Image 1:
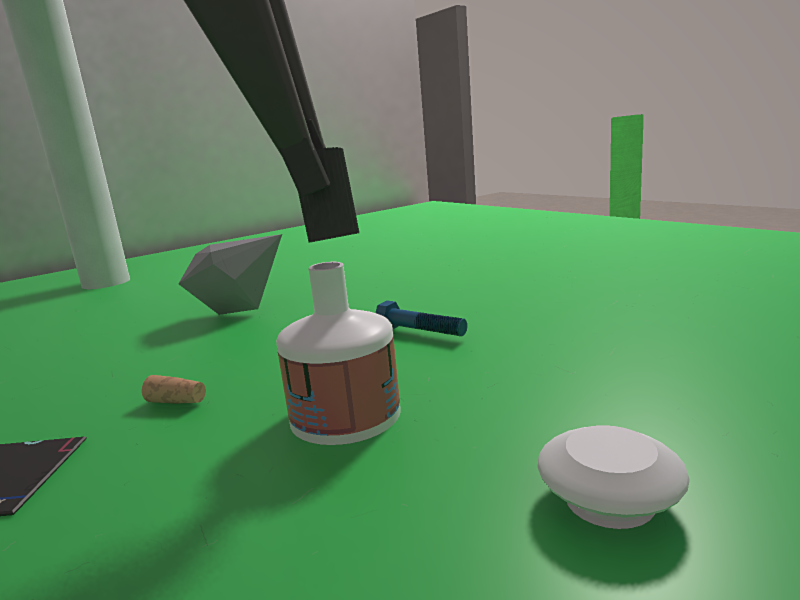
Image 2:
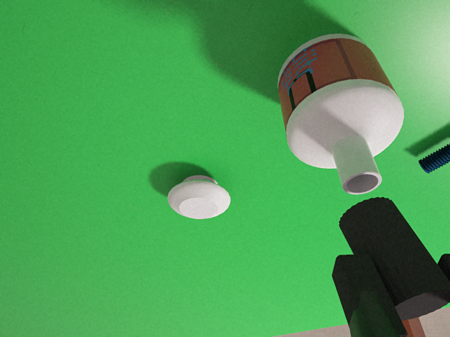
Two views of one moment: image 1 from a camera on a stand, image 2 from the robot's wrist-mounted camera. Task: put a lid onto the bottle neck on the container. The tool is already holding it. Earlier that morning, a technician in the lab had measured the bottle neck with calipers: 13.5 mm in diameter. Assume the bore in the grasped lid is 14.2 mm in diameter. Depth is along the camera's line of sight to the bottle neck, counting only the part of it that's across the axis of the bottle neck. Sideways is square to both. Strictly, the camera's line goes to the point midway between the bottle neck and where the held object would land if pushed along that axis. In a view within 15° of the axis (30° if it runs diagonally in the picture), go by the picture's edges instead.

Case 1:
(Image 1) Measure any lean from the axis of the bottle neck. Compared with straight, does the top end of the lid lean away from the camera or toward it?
away
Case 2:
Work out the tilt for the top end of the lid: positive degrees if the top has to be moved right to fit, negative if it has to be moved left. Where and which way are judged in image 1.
+4°
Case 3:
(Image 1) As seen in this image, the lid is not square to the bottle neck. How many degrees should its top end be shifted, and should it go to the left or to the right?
4 degrees, to the right
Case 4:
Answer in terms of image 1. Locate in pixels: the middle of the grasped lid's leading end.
(334, 238)
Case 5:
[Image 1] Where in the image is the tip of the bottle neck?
(325, 265)
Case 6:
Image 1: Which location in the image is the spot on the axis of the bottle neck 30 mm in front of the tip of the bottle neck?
(315, 187)
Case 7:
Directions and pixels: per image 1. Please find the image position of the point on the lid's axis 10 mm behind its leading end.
(328, 211)
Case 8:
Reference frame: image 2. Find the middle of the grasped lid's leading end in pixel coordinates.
(366, 215)
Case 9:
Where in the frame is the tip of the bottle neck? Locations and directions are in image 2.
(361, 183)
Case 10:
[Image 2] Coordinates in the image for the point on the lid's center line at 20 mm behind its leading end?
(397, 267)
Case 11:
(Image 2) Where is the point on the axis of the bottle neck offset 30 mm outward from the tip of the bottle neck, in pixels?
(389, 263)
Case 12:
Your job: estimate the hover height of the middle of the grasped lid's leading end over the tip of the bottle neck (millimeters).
10.4
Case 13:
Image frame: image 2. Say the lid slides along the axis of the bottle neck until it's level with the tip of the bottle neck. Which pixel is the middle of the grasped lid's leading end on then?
(358, 191)
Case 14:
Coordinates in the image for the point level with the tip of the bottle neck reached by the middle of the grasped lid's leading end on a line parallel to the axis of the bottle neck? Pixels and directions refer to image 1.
(337, 264)
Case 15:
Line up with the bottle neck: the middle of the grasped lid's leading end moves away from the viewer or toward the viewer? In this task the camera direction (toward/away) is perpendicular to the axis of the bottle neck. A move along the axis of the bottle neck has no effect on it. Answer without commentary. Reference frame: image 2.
toward
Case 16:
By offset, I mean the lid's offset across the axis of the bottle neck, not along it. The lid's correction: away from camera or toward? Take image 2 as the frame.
Toward the camera.
